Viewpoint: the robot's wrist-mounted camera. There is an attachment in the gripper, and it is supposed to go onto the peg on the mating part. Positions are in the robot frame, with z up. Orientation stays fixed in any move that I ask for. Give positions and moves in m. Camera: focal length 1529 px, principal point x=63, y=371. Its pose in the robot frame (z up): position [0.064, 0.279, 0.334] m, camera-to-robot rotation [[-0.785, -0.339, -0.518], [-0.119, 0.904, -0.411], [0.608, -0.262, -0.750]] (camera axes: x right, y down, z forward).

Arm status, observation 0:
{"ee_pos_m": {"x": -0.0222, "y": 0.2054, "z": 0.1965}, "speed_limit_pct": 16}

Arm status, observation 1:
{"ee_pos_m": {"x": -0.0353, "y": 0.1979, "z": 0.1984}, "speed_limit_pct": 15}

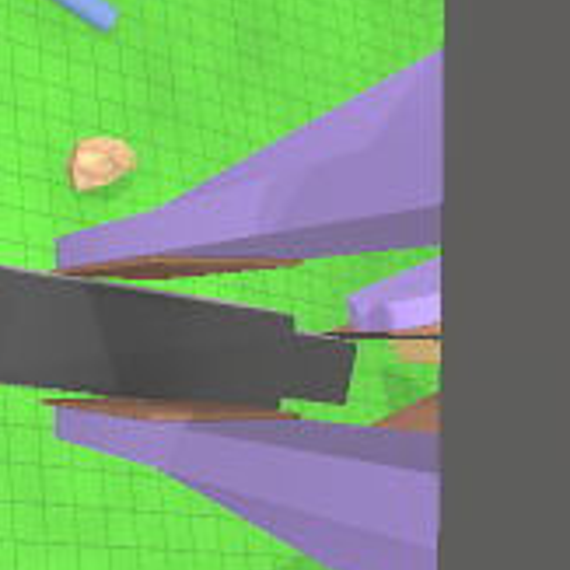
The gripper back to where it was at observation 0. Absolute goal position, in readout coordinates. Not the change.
{"x": -0.0222, "y": 0.2054, "z": 0.1965}

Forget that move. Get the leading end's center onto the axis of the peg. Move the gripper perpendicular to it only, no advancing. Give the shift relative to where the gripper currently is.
{"x": 0.0014, "y": -0.0035, "z": 0.0011}
